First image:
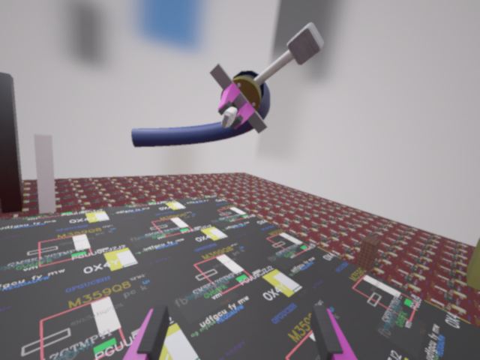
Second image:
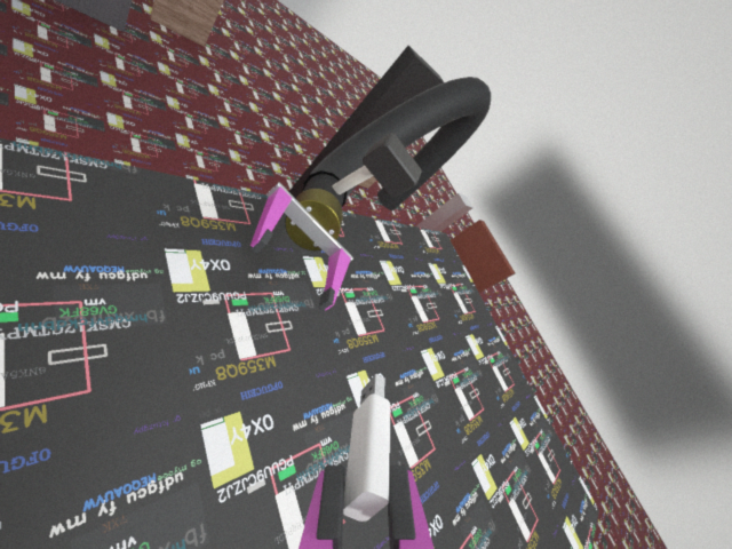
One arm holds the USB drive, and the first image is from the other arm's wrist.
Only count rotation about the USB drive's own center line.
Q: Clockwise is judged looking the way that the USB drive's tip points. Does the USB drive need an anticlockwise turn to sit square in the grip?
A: yes
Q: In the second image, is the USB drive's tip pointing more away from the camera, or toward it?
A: away
